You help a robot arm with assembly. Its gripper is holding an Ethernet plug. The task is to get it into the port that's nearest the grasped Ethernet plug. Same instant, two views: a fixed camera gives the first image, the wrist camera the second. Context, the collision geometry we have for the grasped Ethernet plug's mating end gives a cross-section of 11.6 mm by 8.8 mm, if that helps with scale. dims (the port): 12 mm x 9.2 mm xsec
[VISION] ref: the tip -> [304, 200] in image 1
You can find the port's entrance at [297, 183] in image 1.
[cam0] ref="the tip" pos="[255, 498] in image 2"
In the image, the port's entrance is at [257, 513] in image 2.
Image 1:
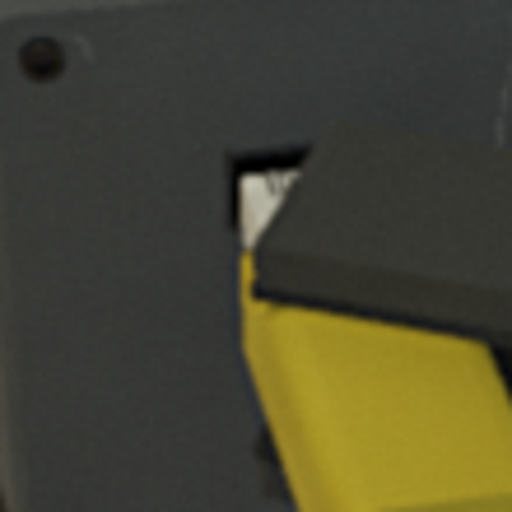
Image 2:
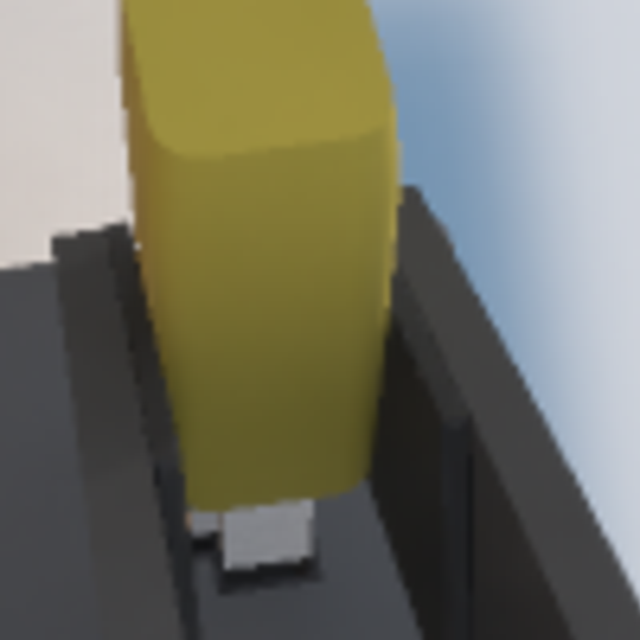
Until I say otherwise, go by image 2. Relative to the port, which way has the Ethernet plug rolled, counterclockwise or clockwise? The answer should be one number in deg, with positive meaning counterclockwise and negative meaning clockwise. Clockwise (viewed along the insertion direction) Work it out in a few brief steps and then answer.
Across its tip, its midline runs from [200, 506] to [310, 490]
Matched to the port, that would run from [200, 506] to [310, 490]
So it's rolled about 0°
So: 0
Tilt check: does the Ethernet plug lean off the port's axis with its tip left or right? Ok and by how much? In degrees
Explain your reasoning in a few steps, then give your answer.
Tip at [255, 498]
50 mm back along its center line: [255, 93]
If it were straight, that would be at [255, 93]
The difference has a component of 0.1 px right
At about 17.24 px/mm, that's 0.1 / 17.24 = 0.0 mm
Its back end leans asin(0.0 / 50) = 0° that way
So: 0°
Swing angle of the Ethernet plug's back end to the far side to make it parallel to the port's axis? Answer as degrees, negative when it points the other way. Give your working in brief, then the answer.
If it were straight, the Ethernet plug would be seen about 28° from end-on
It's seen about 28° from end-on
Its back end leans 28 - 28 = 0°
So: 0
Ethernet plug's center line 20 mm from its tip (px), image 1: [352, 322]
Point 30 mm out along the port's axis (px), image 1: [369, 368]
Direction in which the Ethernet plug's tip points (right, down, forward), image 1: [-0.29, -0.61, 0.73]
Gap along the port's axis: 2.7 mm
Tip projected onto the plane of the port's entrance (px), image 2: [255, 514]
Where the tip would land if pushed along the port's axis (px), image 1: [298, 185]
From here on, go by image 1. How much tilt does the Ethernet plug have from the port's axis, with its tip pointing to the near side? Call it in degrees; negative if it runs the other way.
0
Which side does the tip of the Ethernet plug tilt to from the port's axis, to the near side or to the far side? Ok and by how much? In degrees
0°
